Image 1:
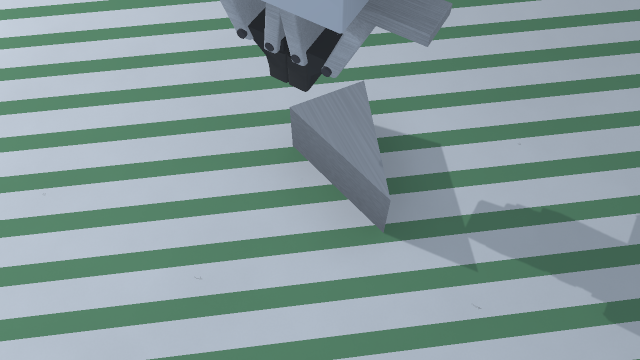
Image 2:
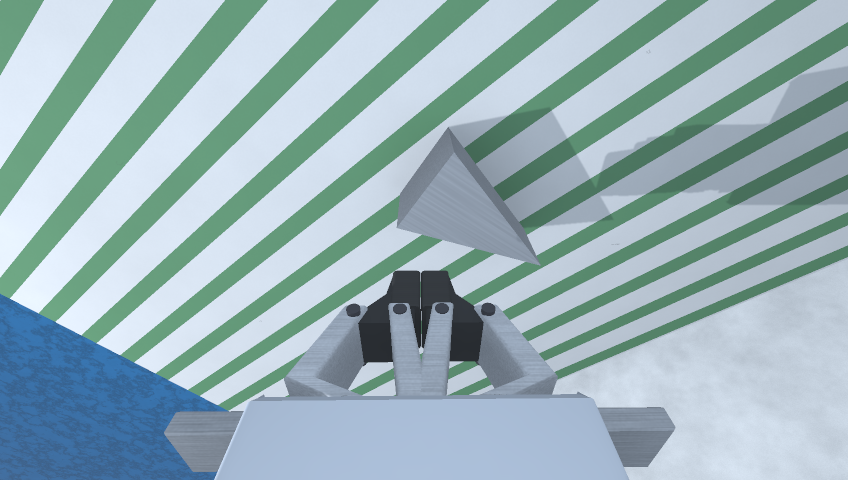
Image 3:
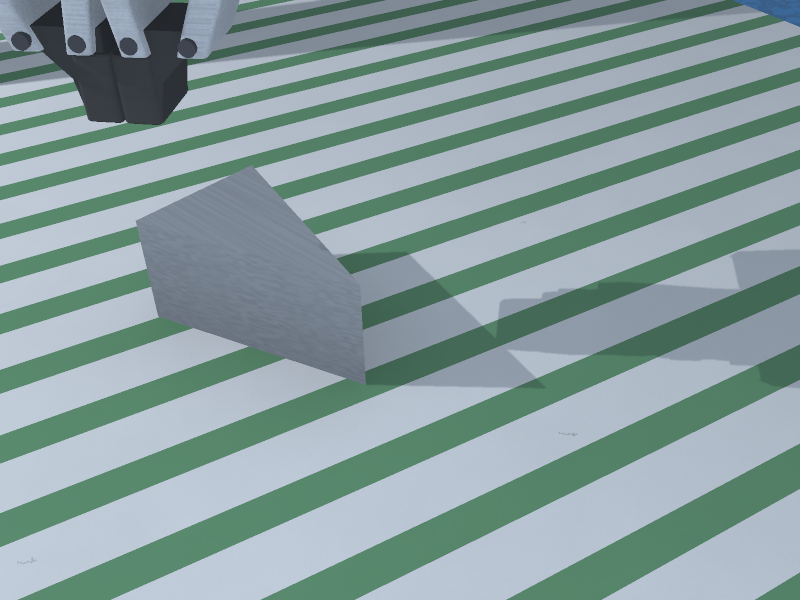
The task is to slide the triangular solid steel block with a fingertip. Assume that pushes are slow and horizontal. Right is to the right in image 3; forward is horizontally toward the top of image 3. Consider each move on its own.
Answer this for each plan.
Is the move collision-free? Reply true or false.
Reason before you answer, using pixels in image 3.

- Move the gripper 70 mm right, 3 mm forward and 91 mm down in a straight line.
Path of the gripper's tip: (139, 105) to (401, 346)
Height above the table: 79 mm to -12 mm
After 52 mm, a finger hits the triangular solid steel block at (267, 247).
Answer: false

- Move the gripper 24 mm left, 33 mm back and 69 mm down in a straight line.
Path of the gripper's tip: (139, 105) to (78, 375)
Height above the table: 79 mm to 10 mm
Nothing is in the way.
Answer: true

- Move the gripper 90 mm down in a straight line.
Path of the gripper's tip: (139, 105) to (192, 353)
Height above the table: 79 mm to -11 mm
After 42 mm, a finger hits the triangular solid steel block at (174, 212).
Answer: false

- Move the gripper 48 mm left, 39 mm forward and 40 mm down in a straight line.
Path of the gripper's tip: (139, 105) to (46, 166)
Height above the table: 79 mm to 39 mm
Nothing is in the way.
Answer: true

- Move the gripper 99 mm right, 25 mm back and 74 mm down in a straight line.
Path of the gripper's tip: (139, 105) to (495, 362)
Height above the table: 79 mm to 5 mm
After 70 mm, a finger hits the triangular solid steel block at (344, 277).
Answer: false
